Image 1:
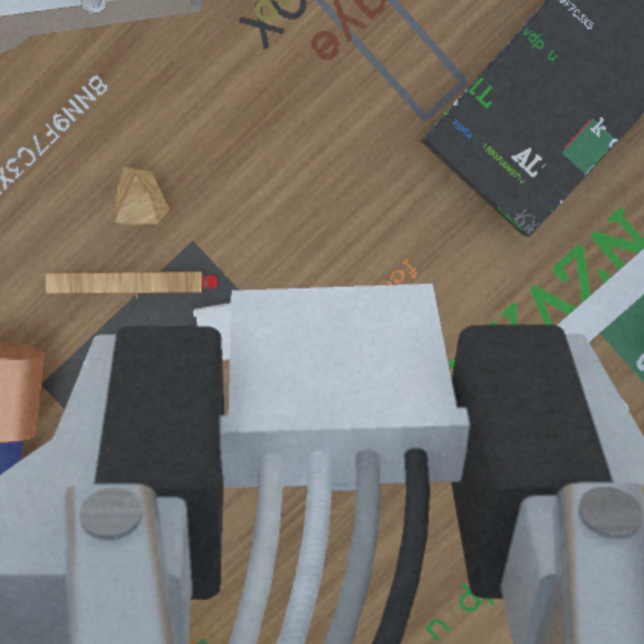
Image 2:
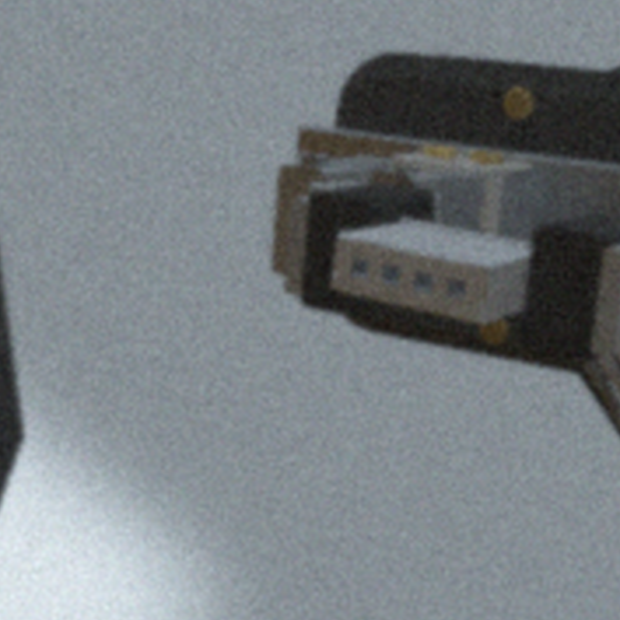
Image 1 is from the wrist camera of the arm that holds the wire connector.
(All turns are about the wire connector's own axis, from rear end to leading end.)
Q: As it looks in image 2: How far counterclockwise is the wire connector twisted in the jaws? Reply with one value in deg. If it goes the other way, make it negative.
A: -2

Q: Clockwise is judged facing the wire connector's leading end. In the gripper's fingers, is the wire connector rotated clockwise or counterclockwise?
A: clockwise

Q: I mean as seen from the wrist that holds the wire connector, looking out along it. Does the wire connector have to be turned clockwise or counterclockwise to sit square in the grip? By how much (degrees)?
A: clockwise, 2°

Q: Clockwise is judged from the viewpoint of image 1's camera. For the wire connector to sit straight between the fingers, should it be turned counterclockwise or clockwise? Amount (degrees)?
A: clockwise, 2°
